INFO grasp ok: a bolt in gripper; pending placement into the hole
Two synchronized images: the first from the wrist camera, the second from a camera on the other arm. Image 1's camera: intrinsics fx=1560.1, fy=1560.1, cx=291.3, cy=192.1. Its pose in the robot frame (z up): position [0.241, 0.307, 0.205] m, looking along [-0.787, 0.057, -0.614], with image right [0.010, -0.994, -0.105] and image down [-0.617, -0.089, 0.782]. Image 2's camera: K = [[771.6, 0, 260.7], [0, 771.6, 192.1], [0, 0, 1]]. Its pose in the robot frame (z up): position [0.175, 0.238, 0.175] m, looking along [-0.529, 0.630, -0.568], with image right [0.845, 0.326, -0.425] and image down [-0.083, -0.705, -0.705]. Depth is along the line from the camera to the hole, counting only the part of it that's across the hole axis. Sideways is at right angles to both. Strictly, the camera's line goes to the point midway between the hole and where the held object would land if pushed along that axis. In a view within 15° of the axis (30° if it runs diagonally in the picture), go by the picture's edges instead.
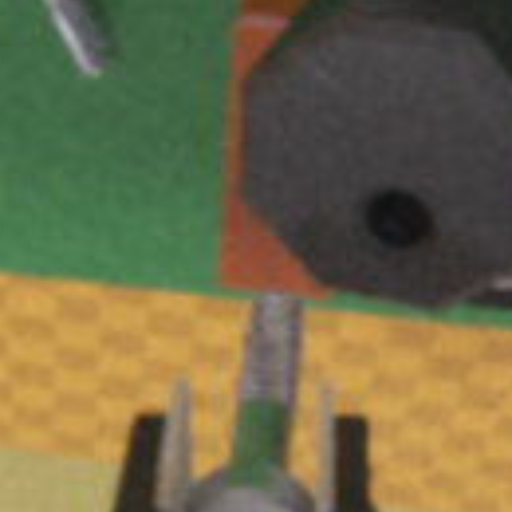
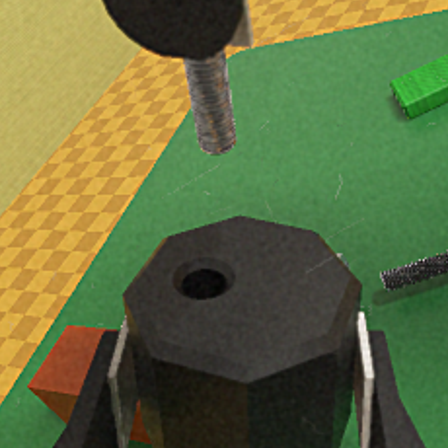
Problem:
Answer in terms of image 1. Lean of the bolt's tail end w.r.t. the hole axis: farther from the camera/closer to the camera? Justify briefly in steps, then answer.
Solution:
If it were straight, the bolt would be seen about 38° from end-on
It's seen about 33° from end-on
Its tail end leans 38 - 33 = 5° closer to the camera, so its tip points farther from the camera
Answer: Closer
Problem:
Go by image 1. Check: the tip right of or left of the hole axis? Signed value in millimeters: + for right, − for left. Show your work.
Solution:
Tip at (277, 311), hole at (394, 226)
Gap along the axis ≈ 22.1 mm
Pushed straight in, it lands at (335, 209)
Its miss has a component of 59.4 px left
Scale that way ≈ 8.76 px/mm
Offset = 59.4 / 8.76 = 6.8 mm
Answer: -6.8
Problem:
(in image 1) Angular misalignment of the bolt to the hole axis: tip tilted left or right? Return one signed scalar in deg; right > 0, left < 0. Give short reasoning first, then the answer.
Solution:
Tip at (277, 311)
30 mm back along its center line: (253, 502)
If it were straight, that would be at (173, 495)
The difference has a component of 74.4 px right
At about 11.58 px/mm, that's 74.4 / 11.58 = 6.4 mm
Its tail end leans asin(6.4 / 30) = 12° that way, so its tip points left
Answer: -12
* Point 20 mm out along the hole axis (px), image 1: (347, 320)
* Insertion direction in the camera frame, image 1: [0.29, -0.47, 0.83]
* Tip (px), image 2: (217, 142)
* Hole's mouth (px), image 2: (203, 277)
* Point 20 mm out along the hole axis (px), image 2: (196, 176)
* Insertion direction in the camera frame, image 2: [0.01, 0.81, 0.58]
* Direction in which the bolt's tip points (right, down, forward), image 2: [0.07, 0.66, 0.75]
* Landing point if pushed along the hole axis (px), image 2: (223, 252)
